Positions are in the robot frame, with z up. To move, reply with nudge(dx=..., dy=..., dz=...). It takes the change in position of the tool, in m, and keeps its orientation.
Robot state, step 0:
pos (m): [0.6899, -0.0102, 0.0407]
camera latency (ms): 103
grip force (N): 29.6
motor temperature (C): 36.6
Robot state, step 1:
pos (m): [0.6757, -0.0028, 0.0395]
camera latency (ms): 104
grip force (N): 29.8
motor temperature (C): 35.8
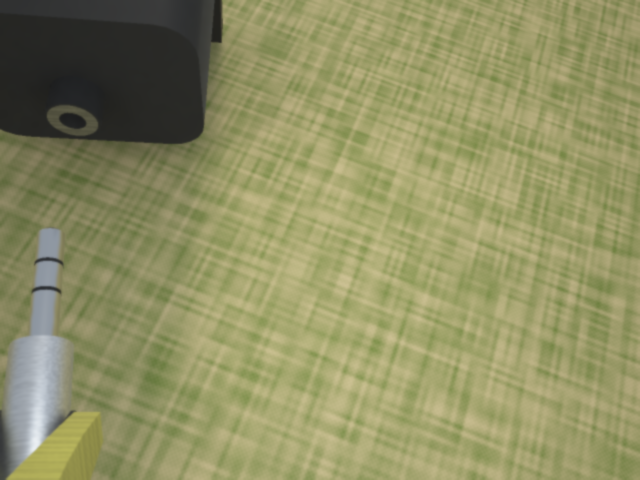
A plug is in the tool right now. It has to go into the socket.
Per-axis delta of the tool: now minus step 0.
[-0.0142, 0.0074, -0.0012]
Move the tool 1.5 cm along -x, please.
nudge(dx=-0.0150, dy=0.0000, dz=0.0000)
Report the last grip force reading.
29.8 N
